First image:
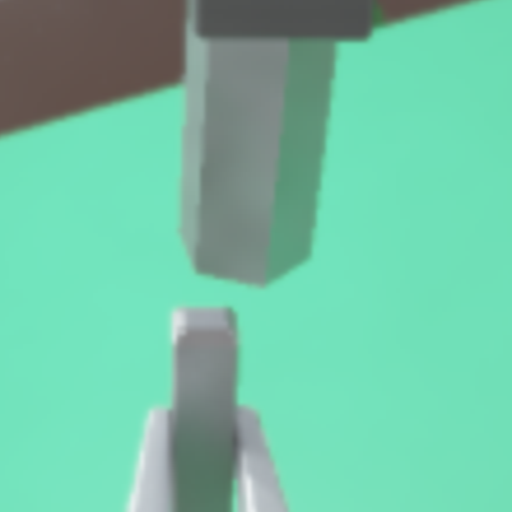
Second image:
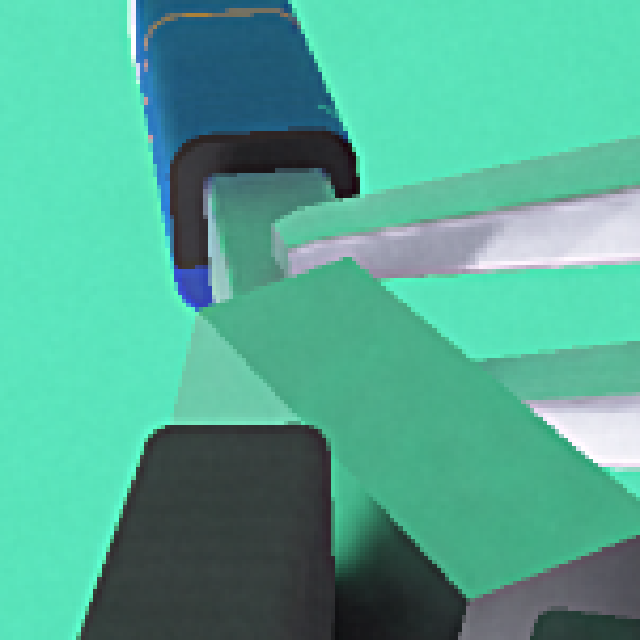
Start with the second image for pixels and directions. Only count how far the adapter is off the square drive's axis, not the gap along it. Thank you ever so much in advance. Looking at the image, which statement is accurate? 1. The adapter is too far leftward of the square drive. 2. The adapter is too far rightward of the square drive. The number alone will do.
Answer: 1
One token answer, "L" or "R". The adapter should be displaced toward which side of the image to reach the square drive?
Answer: R
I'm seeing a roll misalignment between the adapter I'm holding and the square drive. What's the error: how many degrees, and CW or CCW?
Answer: 17° CW
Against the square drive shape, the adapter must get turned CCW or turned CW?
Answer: CCW
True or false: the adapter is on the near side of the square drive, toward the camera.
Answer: True
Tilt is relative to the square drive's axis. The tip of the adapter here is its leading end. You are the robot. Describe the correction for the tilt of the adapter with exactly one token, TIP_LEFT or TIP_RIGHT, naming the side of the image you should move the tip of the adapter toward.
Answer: TIP_RIGHT
